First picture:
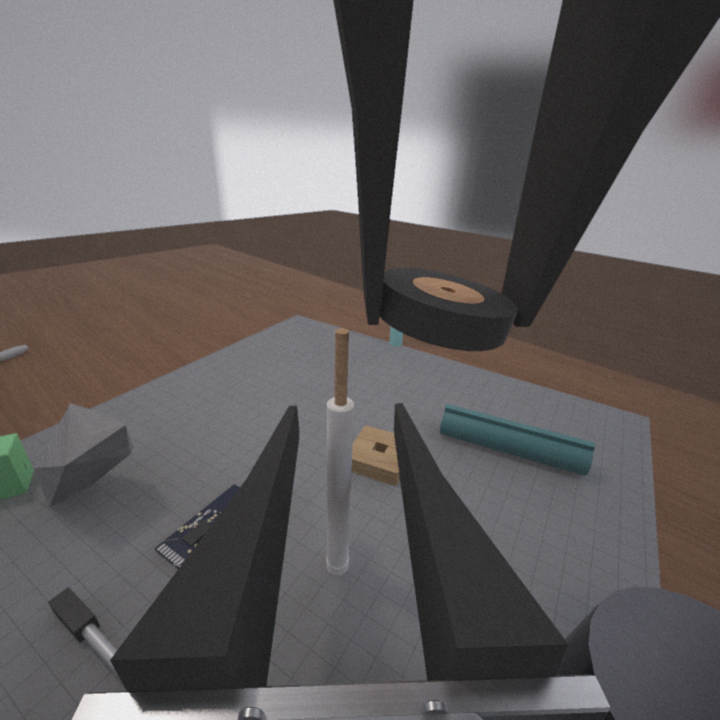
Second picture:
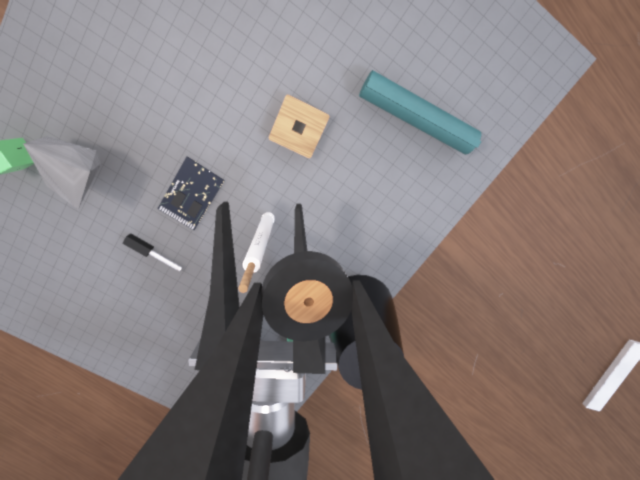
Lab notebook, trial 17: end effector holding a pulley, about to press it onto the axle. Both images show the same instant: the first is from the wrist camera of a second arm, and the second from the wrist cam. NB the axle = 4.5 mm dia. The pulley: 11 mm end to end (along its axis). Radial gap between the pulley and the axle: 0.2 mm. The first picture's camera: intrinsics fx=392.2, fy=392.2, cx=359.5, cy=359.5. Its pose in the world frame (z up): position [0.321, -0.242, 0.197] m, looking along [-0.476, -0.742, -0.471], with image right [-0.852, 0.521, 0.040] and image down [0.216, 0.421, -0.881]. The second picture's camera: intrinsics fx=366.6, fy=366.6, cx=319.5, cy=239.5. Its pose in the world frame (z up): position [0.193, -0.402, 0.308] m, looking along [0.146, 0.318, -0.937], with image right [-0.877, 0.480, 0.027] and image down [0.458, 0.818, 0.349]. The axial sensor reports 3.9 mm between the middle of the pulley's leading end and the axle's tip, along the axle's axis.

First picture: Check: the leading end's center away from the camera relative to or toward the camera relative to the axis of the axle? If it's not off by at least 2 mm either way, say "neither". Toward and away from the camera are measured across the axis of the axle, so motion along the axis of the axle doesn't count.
away
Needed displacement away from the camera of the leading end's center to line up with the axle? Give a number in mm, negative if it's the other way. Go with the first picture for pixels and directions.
-5.0
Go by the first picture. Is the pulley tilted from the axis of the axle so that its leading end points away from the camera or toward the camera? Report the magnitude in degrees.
toward, 1°
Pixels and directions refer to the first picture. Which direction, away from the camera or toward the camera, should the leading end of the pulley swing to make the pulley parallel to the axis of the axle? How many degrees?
away, 1°
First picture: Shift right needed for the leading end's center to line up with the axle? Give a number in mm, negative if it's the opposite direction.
-30.6
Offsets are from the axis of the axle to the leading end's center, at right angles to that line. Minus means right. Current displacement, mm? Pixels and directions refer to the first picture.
-30.6 mm
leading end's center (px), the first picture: (438, 321)
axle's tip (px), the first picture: (342, 331)
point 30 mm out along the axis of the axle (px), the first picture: (343, 235)
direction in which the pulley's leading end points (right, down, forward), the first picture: [-0.19, 0.87, 0.46]
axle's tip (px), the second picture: (243, 288)
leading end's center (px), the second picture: (305, 291)
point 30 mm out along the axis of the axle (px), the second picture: (230, 322)
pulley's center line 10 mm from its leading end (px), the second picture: (308, 301)
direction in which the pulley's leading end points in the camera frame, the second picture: [-0.18, -0.34, 0.92]
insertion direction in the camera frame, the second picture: [-0.03, -0.35, 0.94]
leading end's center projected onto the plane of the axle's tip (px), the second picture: (305, 287)
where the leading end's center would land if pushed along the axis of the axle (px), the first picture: (436, 332)
